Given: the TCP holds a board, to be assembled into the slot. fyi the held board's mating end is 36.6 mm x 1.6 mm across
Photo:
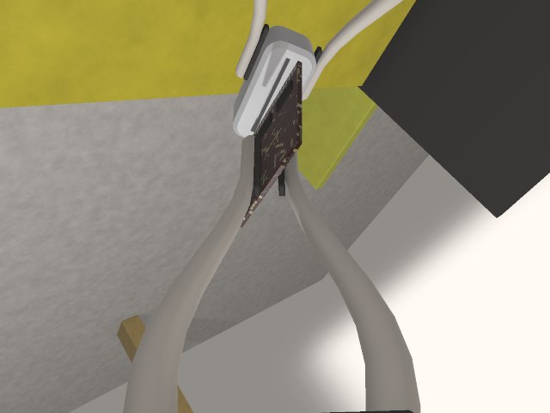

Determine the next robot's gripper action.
Tilt the board's back end 5° right, pivoting on its leading end. Roll it 4° counterclockwise, as seen from its back end. Move the board 2 mm left and 10 mm away from the camera. Then push it straight in.
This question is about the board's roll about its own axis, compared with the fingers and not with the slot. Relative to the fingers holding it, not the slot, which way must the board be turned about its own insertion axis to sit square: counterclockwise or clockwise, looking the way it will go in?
Counterclockwise
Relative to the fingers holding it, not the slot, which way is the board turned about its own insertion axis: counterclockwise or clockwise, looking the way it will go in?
Clockwise
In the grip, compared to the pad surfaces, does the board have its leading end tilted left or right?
right
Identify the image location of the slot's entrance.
(269, 97)
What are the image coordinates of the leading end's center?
(274, 102)
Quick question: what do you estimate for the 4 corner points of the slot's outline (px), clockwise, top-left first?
(285, 57), (290, 59), (254, 132), (250, 130)
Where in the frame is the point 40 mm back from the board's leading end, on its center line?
(268, 170)
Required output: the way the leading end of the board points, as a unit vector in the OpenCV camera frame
[0.05, -0.68, 0.73]
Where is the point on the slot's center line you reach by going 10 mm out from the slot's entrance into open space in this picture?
(270, 110)
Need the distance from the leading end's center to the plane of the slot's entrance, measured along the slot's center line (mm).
21 mm
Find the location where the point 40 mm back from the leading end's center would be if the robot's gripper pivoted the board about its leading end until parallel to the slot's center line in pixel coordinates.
(280, 172)
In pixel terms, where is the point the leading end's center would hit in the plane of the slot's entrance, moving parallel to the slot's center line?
(272, 75)
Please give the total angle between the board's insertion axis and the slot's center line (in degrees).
6°
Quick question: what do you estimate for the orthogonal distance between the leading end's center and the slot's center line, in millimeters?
10 mm
